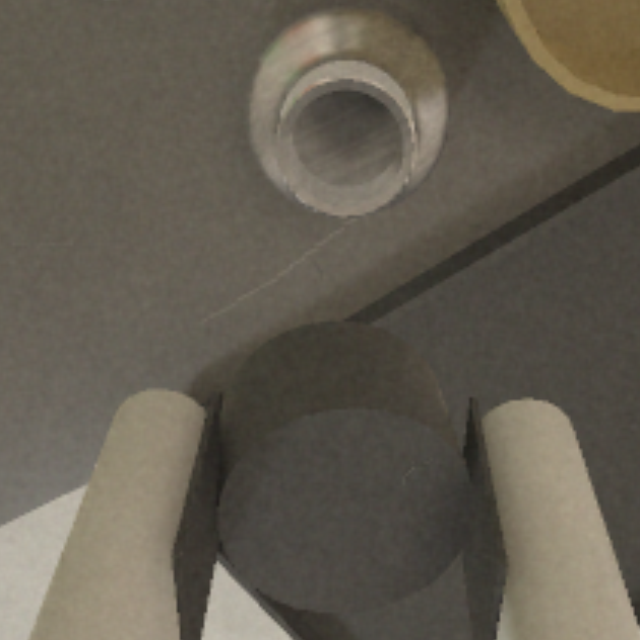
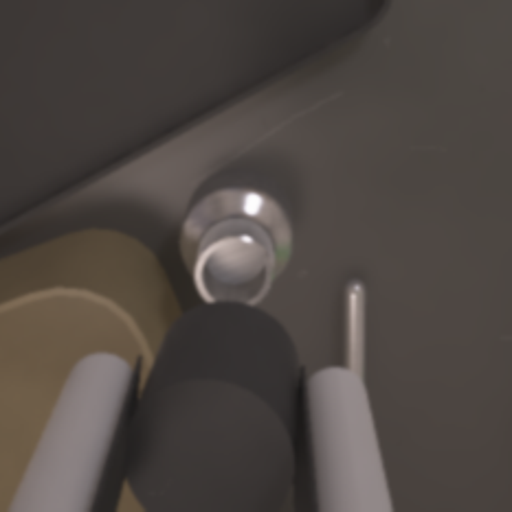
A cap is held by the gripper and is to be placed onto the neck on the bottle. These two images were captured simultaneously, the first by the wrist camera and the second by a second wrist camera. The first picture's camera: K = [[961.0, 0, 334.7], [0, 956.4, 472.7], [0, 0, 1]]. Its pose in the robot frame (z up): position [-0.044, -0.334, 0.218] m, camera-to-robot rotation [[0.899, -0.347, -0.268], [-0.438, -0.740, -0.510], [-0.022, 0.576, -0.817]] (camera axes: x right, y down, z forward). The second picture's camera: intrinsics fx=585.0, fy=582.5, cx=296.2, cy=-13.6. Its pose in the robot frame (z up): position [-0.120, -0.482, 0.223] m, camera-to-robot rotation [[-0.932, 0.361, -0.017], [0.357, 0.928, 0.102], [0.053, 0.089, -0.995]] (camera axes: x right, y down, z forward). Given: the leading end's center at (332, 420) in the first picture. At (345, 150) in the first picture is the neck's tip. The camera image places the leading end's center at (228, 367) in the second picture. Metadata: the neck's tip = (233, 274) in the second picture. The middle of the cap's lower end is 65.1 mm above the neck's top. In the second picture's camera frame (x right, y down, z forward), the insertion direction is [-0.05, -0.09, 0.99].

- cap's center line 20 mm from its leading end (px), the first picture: (345, 505)
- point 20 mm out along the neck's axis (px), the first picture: (344, 186)
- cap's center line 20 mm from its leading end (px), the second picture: (210, 446)
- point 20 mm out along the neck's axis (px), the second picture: (230, 313)
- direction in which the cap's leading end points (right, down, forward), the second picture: [0.05, -0.09, 1.00]
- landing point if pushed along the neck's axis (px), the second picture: (241, 221)
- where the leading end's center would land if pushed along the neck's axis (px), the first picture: (340, 245)

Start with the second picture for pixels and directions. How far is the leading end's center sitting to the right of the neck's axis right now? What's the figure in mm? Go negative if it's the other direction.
1

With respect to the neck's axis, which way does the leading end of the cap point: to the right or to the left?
right

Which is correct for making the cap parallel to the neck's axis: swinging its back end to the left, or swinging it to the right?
right

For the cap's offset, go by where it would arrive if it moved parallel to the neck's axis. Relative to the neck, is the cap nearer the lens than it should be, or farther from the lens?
Nearer

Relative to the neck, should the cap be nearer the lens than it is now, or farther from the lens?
Farther
